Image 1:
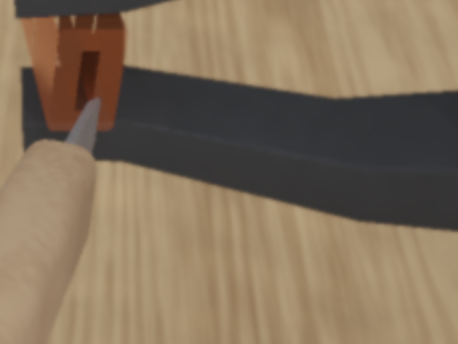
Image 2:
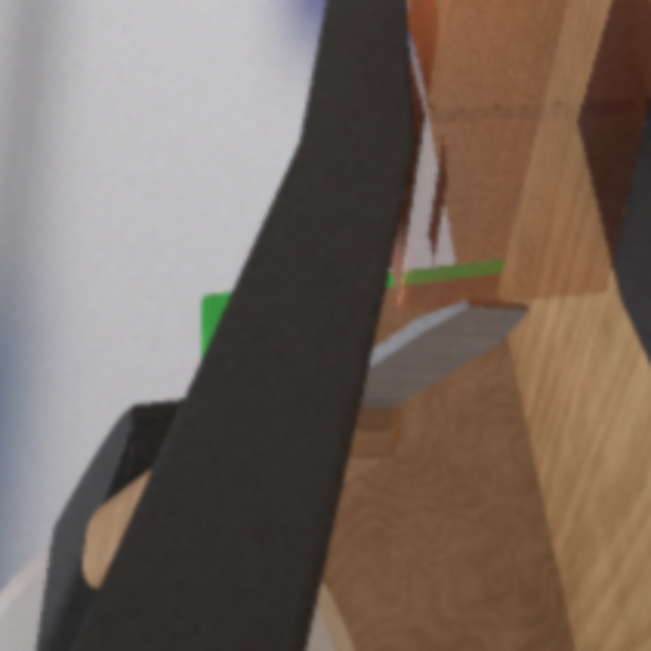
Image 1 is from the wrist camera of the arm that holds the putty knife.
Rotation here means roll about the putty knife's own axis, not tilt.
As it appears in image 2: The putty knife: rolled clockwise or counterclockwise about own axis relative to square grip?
counterclockwise
